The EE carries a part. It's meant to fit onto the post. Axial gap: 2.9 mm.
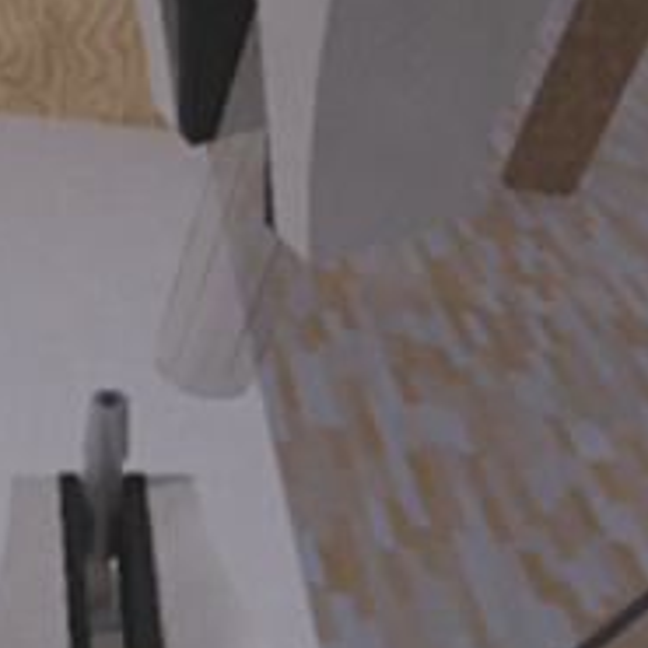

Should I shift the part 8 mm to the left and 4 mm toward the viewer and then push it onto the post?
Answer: No. Swing the part's tail end 7 deg to the left and 9 deg away from the viewer, pivoting on its leading end. Then make that move, and push it straight on.

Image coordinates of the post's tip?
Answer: (110, 399)

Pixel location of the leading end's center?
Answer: (204, 361)

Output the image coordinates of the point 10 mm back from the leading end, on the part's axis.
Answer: (233, 282)

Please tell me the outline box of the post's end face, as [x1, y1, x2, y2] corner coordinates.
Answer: [90, 388, 129, 411]

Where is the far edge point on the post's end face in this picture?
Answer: (112, 388)

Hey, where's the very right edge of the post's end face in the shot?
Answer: (129, 402)

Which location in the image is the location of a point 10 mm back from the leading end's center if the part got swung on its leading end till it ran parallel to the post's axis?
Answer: (219, 269)

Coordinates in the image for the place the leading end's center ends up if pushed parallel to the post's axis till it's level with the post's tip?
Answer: (200, 387)

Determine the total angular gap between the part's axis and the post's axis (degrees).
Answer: 12 deg
